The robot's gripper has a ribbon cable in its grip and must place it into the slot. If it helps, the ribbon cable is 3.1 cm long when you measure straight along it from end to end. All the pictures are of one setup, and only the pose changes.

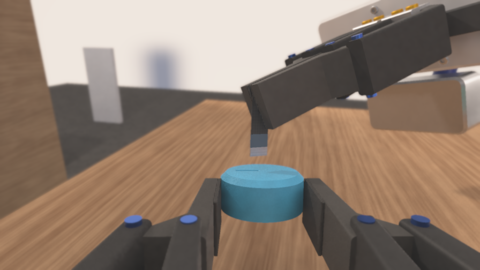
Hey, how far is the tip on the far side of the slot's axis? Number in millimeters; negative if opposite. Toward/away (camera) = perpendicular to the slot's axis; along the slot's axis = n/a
1.1

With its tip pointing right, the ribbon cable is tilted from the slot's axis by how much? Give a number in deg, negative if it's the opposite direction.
-2

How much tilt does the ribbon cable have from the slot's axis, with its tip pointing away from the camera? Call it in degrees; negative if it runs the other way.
2
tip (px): (258, 155)

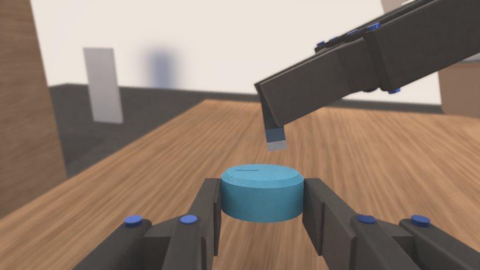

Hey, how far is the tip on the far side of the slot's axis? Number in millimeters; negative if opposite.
4.9

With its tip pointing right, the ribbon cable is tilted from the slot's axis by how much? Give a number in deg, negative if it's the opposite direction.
9

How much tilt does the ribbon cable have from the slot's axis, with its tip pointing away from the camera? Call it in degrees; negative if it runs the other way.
-7
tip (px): (277, 150)

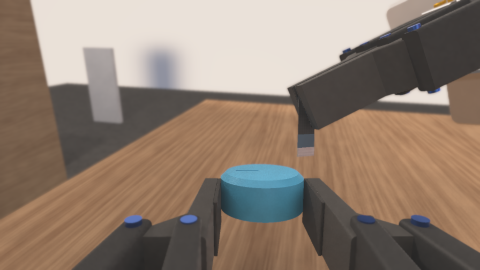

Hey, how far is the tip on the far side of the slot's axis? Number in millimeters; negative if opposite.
4.6

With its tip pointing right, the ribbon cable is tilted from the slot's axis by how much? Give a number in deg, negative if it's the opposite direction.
0

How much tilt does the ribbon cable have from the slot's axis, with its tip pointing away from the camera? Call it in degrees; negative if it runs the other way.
0
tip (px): (305, 156)

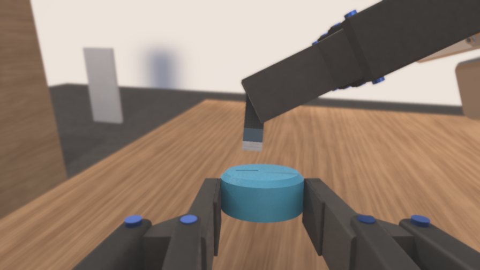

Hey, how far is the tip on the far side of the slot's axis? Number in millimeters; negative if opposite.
0.3

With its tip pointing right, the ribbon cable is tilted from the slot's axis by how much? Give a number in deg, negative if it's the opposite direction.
-4

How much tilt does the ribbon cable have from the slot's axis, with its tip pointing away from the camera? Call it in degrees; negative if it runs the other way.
-7
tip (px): (251, 150)

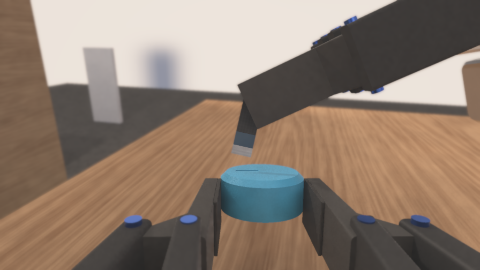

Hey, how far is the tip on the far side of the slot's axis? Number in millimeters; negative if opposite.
-1.2

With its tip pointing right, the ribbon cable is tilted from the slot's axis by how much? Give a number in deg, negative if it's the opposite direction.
-13

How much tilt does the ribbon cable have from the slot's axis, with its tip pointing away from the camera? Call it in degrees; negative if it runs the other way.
-3
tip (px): (240, 155)

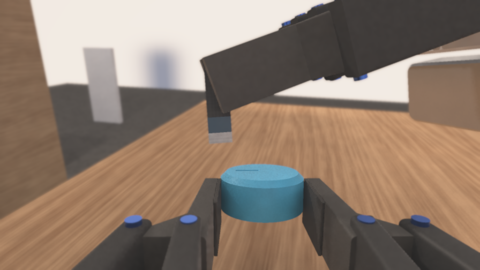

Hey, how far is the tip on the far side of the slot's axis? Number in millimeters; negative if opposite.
-17.5

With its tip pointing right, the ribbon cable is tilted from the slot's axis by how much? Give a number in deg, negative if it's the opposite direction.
3

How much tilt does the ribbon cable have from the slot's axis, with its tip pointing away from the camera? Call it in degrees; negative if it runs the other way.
3
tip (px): (220, 142)

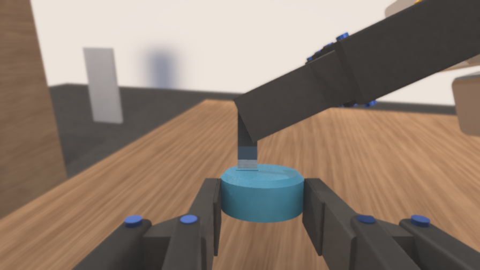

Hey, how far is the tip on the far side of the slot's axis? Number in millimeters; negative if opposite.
0.0

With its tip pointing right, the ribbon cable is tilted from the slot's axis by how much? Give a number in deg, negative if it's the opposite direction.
0

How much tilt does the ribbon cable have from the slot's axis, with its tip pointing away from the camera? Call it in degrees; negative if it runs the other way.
0
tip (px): (247, 168)

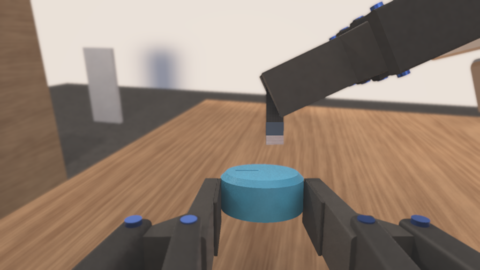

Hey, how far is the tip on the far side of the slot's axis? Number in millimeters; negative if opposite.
1.3

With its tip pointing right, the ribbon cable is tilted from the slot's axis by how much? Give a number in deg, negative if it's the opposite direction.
0

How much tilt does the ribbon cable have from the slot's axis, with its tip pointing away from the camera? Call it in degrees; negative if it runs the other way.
-4
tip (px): (274, 144)
